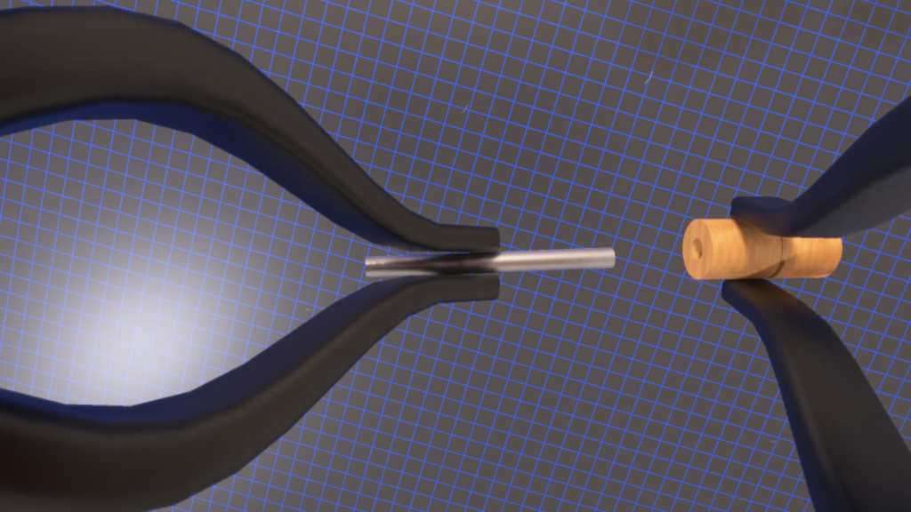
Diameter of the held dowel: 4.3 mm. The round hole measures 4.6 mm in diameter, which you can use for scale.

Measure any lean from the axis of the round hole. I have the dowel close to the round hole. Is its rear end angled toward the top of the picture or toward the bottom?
Bottom
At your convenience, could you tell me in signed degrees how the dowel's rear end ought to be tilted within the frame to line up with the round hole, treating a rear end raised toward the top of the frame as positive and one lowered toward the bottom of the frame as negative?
+2°
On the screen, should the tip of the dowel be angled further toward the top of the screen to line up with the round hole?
No
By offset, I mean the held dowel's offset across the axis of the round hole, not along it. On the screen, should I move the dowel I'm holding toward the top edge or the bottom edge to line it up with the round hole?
top
